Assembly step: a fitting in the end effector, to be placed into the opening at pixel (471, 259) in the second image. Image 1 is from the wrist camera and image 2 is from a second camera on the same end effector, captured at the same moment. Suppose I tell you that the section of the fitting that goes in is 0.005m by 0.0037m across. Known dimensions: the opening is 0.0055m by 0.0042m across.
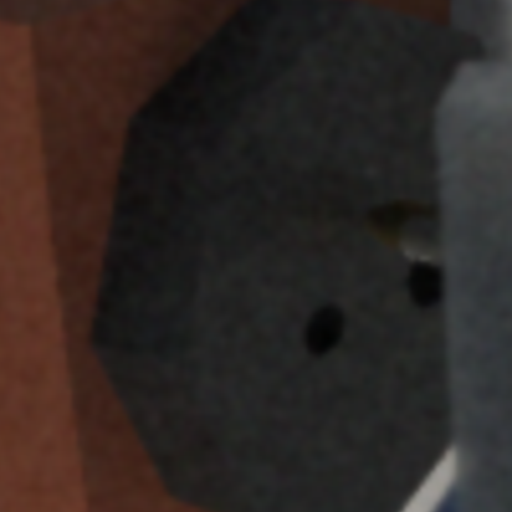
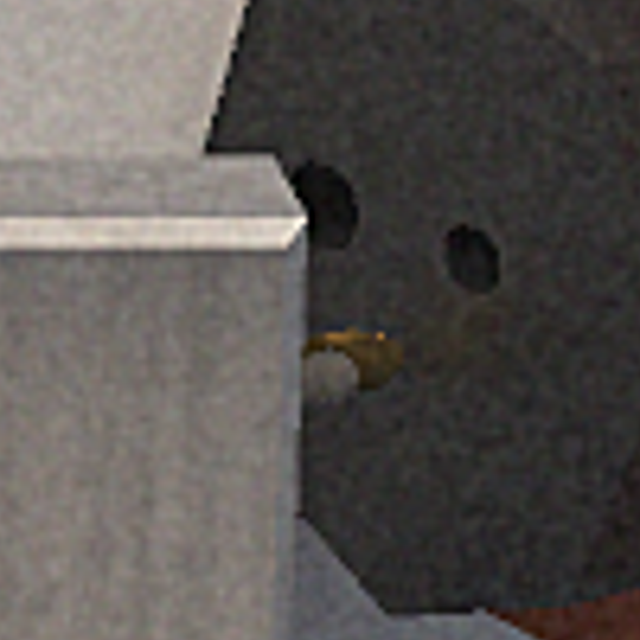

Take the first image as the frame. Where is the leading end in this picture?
(374, 217)

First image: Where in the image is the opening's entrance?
(324, 329)

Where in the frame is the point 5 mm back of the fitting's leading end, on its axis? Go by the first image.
(419, 227)

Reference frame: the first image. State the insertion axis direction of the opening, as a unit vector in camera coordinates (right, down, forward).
[-0.88, -0.11, 0.46]

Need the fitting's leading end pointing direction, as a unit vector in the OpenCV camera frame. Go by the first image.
[-0.87, -0.11, 0.47]

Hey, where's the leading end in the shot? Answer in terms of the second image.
(391, 354)

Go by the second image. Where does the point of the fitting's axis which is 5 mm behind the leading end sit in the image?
(331, 366)

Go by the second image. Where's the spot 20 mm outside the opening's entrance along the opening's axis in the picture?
(214, 304)

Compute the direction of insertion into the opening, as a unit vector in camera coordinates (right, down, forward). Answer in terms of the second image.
[0.88, -0.12, 0.46]

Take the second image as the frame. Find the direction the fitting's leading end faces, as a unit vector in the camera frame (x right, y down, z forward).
[0.87, -0.12, 0.47]

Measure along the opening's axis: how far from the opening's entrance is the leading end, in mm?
0.7 mm

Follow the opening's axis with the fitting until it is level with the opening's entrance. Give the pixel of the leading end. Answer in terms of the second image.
(400, 352)

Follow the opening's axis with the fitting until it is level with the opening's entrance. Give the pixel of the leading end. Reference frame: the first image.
(367, 216)

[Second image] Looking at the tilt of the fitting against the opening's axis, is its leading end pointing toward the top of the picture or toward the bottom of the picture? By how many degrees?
Up, 0.2°

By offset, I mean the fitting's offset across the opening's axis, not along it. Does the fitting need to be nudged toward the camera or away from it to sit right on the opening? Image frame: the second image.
Toward it

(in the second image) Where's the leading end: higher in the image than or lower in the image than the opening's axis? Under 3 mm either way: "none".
Lower

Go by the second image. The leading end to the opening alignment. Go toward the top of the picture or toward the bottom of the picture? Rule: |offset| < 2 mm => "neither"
Up

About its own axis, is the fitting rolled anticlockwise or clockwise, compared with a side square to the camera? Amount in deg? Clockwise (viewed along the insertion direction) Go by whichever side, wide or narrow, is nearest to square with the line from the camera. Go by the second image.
Can't tell exactly from this view: probably between 33.0° clockwise and 3.0° clockwise. I'd look again from closer, or from another side.

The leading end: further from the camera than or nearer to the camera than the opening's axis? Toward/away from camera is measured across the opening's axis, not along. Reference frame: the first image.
Further

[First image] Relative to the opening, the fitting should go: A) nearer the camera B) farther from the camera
A
